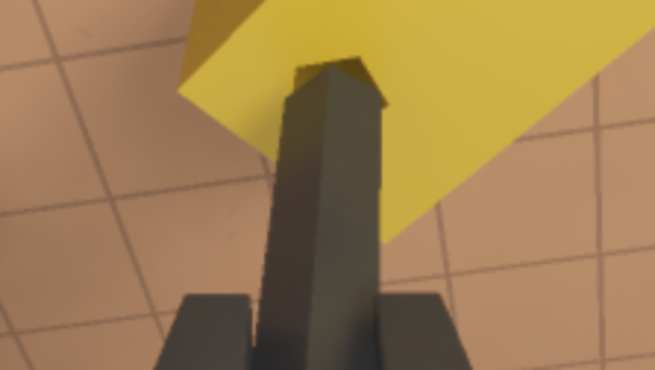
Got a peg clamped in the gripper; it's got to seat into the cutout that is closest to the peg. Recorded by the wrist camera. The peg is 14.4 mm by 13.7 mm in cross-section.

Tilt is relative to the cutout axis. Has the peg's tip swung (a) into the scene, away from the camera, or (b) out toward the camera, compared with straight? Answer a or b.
b
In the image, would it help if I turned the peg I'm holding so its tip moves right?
No
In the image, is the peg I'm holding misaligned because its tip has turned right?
Yes
